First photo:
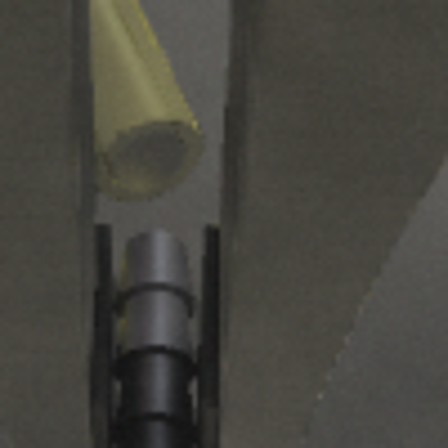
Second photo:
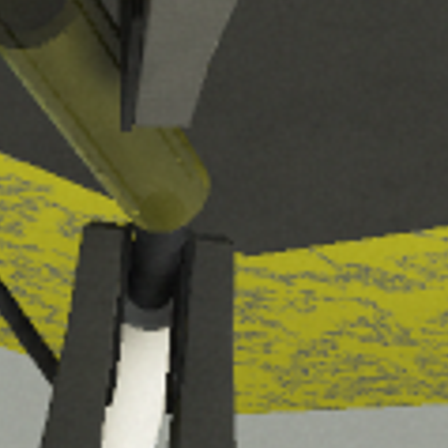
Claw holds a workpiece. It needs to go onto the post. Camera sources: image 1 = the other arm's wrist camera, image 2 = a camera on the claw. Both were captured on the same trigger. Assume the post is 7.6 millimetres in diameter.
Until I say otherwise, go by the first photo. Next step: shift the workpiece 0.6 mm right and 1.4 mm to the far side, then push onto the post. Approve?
No. Swing the workpiece's back end 19 degrees right and 2 degrees to the far side, pivoting on its leading end. Then make that move, and push it straight on.
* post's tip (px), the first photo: (155, 251)
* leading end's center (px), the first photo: (149, 161)
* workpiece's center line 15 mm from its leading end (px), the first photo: (101, 59)
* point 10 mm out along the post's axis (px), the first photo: (155, 175)
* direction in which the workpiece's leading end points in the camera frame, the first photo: [0.34, 0.77, -0.53]
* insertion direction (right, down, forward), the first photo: [0.01, 0.80, -0.60]
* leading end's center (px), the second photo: (164, 189)
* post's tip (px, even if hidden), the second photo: (163, 211)
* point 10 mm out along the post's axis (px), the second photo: (169, 181)
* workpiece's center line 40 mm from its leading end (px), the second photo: (65, 47)
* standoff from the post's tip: 10.6 mm
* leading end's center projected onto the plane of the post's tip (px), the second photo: (158, 220)
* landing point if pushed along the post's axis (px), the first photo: (149, 241)
